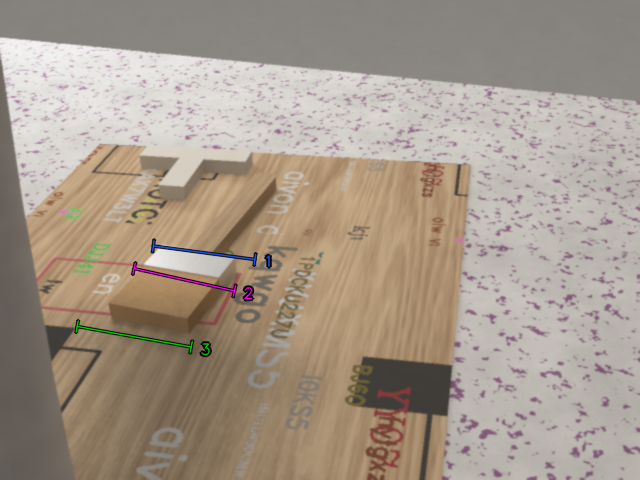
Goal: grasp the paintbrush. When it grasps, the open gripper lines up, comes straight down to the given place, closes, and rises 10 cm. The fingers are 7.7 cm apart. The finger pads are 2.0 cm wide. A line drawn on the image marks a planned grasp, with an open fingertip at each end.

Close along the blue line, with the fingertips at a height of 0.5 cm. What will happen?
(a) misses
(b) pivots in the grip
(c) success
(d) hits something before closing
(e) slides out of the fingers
c
